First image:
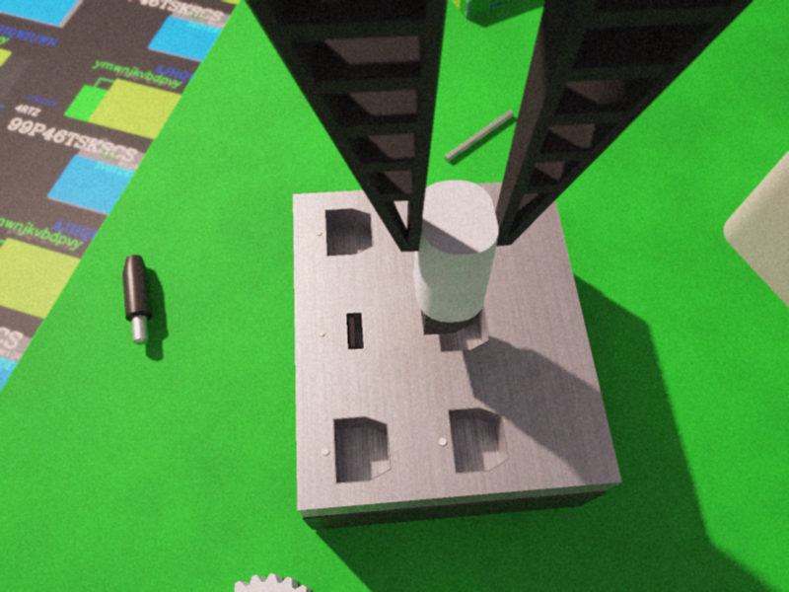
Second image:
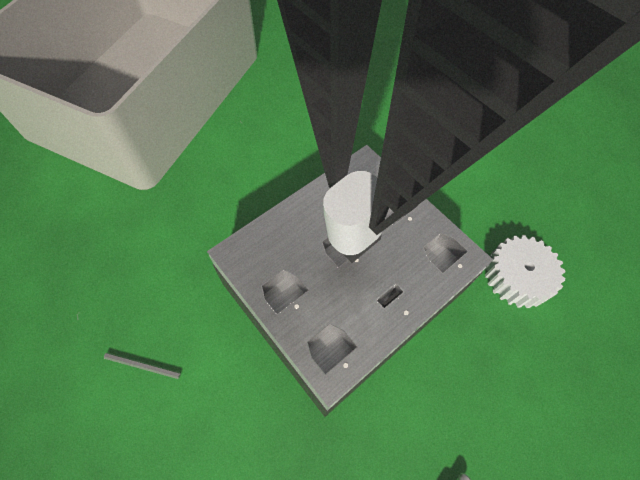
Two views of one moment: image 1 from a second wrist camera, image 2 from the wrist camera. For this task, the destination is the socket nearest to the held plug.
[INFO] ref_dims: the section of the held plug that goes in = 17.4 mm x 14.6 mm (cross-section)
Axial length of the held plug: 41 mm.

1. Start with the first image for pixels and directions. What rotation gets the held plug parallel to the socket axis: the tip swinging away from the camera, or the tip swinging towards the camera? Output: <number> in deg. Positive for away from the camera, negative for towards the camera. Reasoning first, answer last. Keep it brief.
Tip at [445, 308]
30 mm back along its center line: [454, 244]
If it were straight, that would be at [455, 257]
The difference has a component of 13.5 px away from the camera
At about 3.42 px/mm, that's 13.5 / 3.42 = 3.9 mm
Its upper end leans asin(3.9 / 30) = 7° that way, so its tip points towards the camera
=> +7

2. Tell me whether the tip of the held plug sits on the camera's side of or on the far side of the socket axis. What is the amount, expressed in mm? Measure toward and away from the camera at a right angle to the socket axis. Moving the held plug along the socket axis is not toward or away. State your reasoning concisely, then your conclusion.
The first image: tip at [445, 308], socket at [462, 323]
The second image: tip at [355, 240], socket at [342, 245]
Let g be the gap along the axis, d the offset away from the first image's camera, and s the offset to the right in the first image
s ≈ -5.9 mm
In the first image it looks 2.9 mm out along the axis: 0.42 g + 0.91 d + 0.03 s = 2.9
In the second image it looks 3.1 mm out along the axis: 0.45 g - 0.45 d + 0.77 s = 3.1
Solving: g = 13.9 mm, d = -3.0 mm
=> camera's side, 3.0 mm

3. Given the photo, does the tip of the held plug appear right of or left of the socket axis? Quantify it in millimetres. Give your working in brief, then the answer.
Tip at [445, 308], socket at [462, 323]
Gap along the axis ≈ 14.1 mm
Pushed straight in, it lands at [441, 327]
Its miss has a component of 19.0 px left
Scale that way ≈ 3.21 px/mm
Offset = 19.0 / 3.21 = 5.9 mm
=> left, 5.9 mm

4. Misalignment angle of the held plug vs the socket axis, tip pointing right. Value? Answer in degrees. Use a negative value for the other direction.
+2
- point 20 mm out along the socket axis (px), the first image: [469, 294]
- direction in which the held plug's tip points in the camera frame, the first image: [-0.02, 0.57, 0.82]
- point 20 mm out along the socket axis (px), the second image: [345, 225]
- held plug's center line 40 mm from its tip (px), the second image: [354, 198]
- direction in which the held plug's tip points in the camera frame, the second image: [0.09, 0.38, 0.92]
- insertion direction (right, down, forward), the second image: [-0.02, 0.46, 0.89]
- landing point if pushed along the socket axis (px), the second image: [352, 253]

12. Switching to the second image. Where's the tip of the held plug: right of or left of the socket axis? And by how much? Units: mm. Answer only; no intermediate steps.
right, 5.8 mm

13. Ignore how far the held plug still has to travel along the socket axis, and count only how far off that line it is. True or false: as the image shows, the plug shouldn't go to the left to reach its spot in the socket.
False
